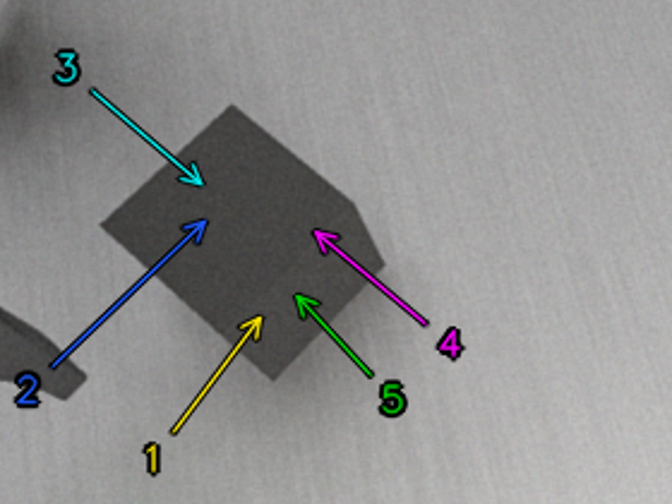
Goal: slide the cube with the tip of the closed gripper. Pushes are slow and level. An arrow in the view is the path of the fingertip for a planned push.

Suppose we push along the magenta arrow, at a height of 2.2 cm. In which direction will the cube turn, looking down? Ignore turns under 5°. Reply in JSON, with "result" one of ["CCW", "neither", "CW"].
{"result": "CCW"}
